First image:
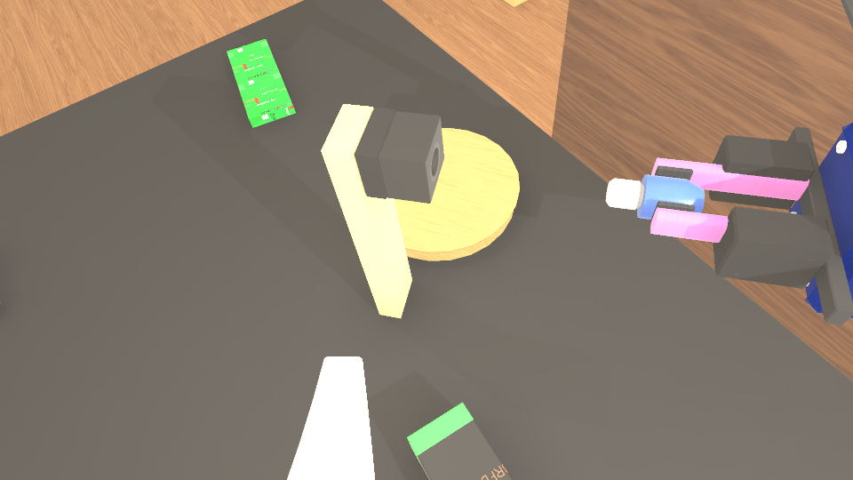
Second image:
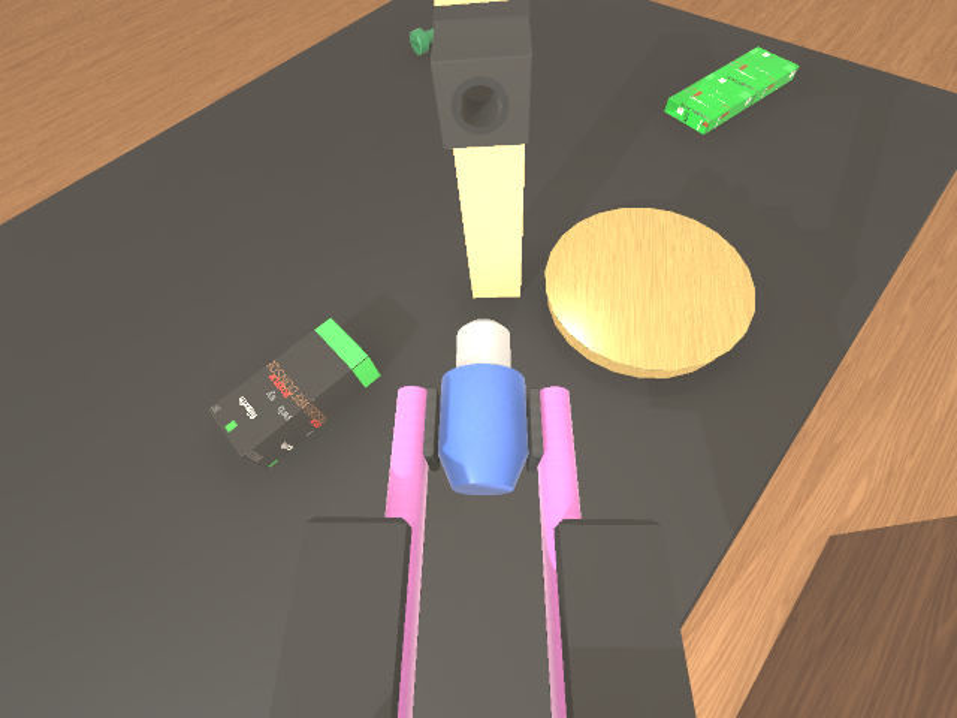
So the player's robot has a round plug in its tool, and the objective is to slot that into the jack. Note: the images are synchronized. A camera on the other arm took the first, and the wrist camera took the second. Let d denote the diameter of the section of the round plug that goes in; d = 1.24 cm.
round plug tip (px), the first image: (607, 191)
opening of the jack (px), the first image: (435, 162)
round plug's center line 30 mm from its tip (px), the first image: (681, 201)
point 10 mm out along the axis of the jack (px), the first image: (456, 164)
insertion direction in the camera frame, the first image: [-0.97, -0.15, 0.21]
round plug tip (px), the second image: (483, 329)
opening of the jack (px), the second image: (480, 107)
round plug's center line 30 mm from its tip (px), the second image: (483, 453)
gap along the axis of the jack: 75.9 mm
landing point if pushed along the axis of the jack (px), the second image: (484, 128)
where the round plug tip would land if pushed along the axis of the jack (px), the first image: (436, 170)

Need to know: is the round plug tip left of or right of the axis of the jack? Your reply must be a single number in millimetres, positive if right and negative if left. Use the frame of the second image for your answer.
1.4

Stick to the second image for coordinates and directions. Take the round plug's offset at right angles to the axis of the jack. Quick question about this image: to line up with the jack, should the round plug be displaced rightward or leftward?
It should be displaced leftward.

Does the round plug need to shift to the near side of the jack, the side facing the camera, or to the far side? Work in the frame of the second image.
near

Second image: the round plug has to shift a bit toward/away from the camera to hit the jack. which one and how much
toward, 6.7 mm

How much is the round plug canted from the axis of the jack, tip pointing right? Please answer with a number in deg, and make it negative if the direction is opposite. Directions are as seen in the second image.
0.0
